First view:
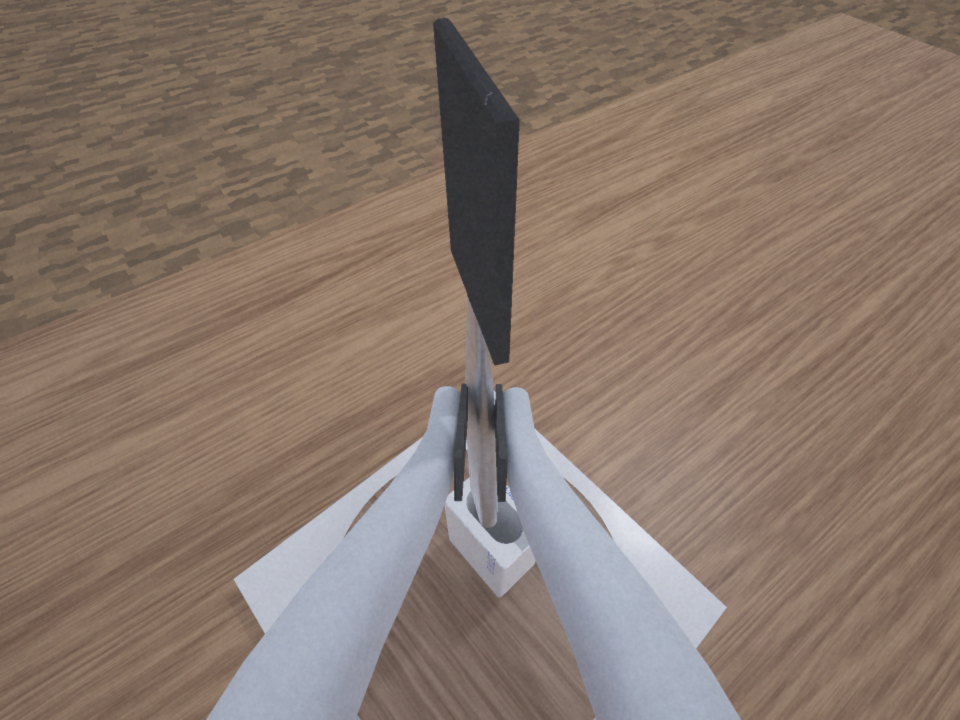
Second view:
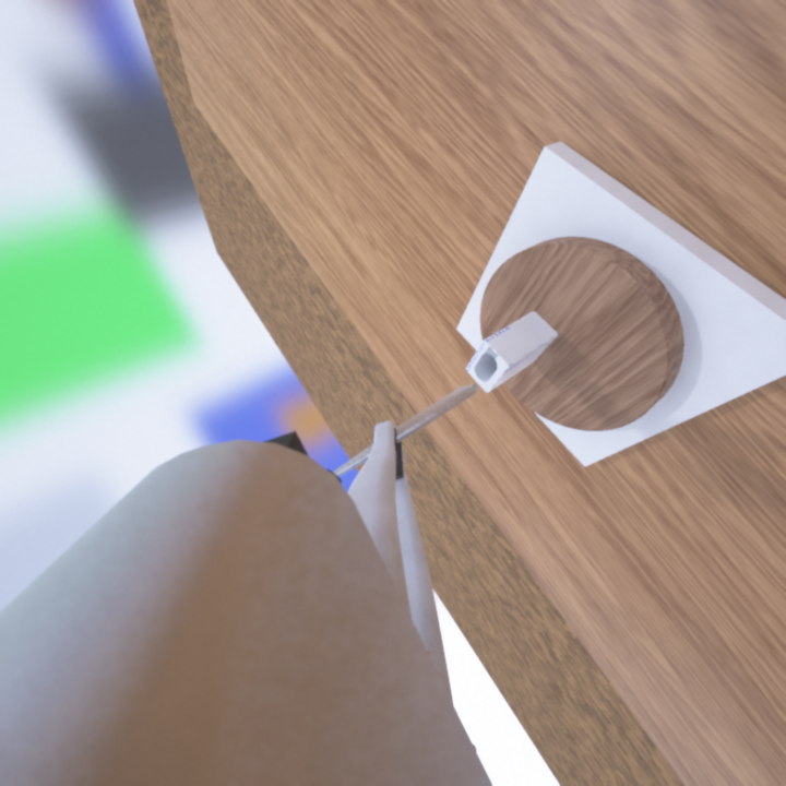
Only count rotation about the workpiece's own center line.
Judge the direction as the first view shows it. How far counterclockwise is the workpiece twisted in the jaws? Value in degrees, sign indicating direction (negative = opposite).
16
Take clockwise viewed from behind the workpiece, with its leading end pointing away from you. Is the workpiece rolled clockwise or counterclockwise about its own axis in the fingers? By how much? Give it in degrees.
16° counterclockwise
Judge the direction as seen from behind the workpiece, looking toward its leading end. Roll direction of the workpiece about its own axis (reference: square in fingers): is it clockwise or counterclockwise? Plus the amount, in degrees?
16° counterclockwise
